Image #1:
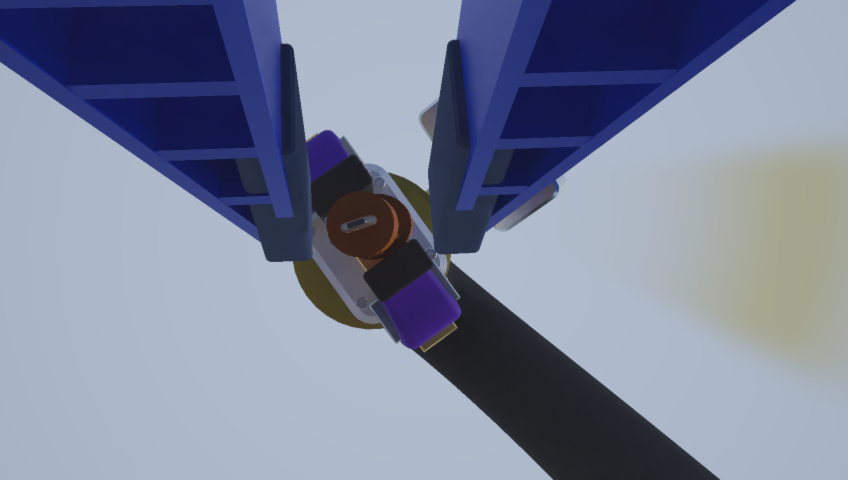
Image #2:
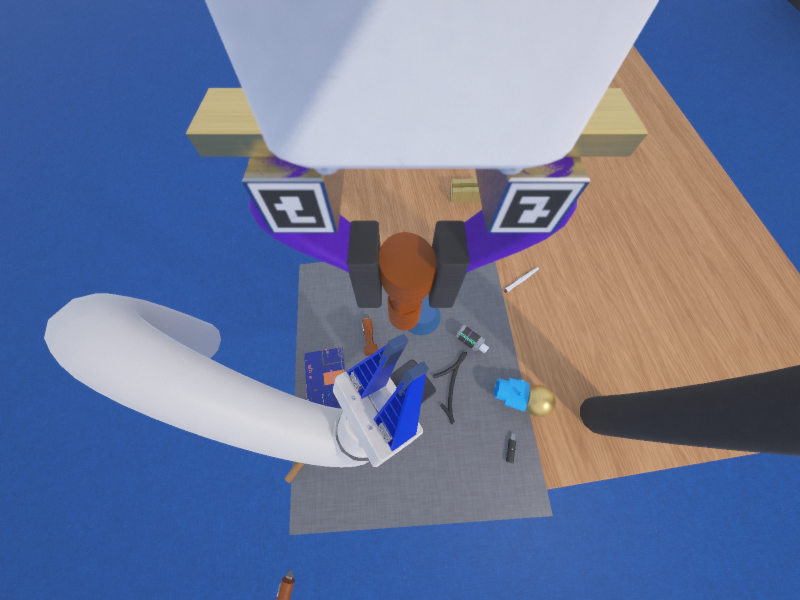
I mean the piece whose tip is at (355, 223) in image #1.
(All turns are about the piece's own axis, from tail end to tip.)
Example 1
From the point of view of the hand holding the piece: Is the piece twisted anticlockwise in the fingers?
Yes
